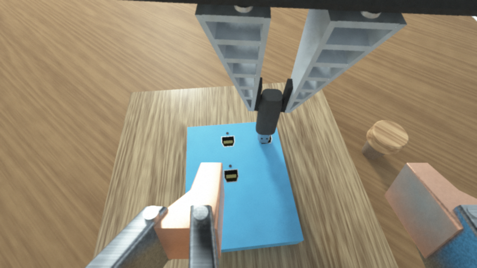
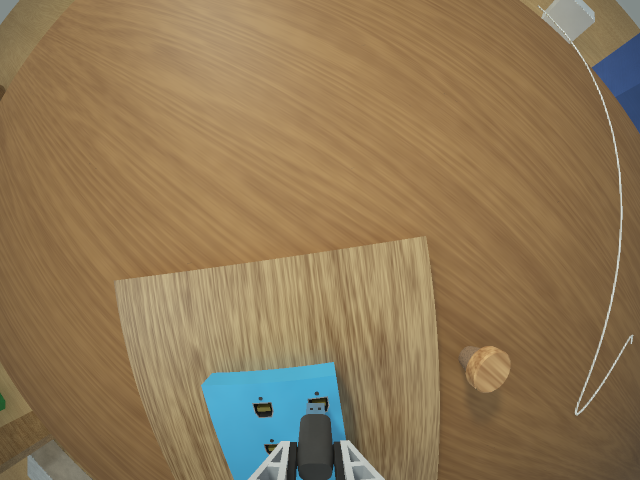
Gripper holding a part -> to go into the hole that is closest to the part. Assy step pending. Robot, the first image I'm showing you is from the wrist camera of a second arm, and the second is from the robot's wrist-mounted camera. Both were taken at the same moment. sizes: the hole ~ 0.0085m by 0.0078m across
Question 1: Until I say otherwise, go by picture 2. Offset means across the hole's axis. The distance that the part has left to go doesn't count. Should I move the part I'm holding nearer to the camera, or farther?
I should move it nearer.
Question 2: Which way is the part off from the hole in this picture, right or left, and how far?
Left, 1.6 mm
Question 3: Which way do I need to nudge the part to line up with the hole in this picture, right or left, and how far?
Right, 1.6 mm
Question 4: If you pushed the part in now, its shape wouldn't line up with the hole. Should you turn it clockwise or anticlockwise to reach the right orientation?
Turn it anticlockwise.
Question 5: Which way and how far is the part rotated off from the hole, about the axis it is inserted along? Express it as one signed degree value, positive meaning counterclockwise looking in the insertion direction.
-8°
